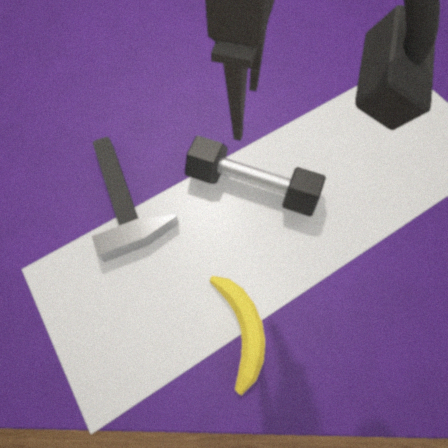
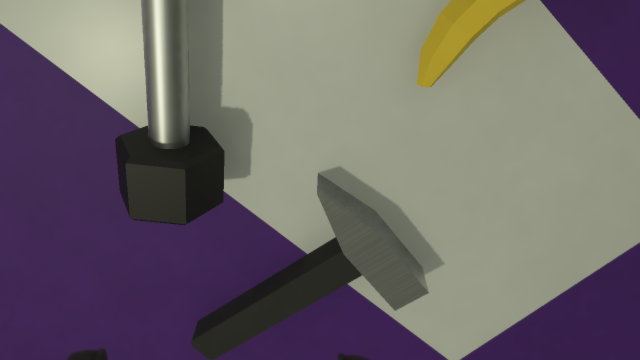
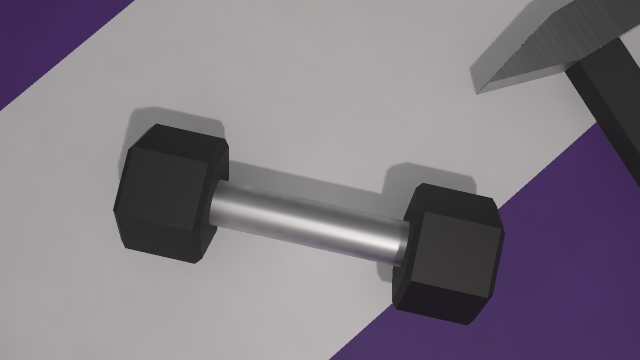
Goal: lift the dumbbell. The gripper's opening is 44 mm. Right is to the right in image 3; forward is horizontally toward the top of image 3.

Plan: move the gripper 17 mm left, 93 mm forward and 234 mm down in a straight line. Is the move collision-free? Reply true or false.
false
